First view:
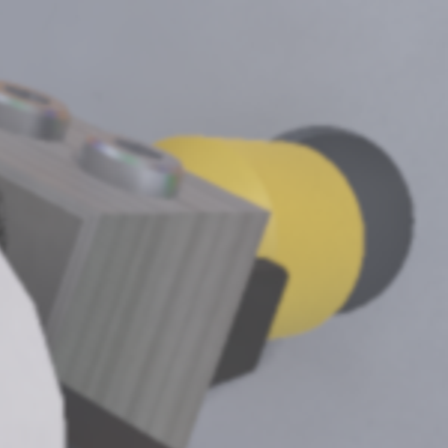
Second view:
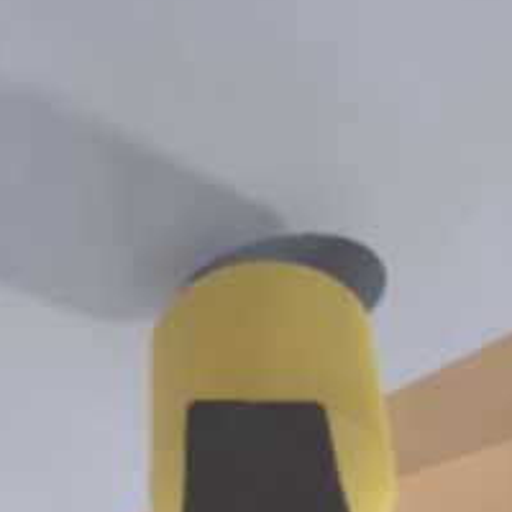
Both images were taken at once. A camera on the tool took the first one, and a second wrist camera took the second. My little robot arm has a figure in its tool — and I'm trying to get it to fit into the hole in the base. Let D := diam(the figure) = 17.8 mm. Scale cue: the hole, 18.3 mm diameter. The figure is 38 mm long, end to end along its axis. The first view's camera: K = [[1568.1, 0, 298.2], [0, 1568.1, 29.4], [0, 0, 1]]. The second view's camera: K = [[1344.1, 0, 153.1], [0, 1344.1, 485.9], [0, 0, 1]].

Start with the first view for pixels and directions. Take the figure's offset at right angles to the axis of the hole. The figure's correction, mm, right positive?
2.9 mm

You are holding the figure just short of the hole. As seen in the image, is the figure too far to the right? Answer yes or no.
No

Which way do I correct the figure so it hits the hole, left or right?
right

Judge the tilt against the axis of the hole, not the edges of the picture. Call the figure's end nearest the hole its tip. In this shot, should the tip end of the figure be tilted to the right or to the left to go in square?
It should be tilted to the left.

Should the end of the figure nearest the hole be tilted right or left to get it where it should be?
left

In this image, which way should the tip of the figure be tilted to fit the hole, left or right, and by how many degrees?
Left, 19 degrees

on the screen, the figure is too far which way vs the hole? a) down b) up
a

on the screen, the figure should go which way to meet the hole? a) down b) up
b

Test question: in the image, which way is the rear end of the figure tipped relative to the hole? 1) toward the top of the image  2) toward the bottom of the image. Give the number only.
2

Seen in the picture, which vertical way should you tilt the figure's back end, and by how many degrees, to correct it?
Up, 2°

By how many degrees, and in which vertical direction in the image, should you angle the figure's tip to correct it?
2° down
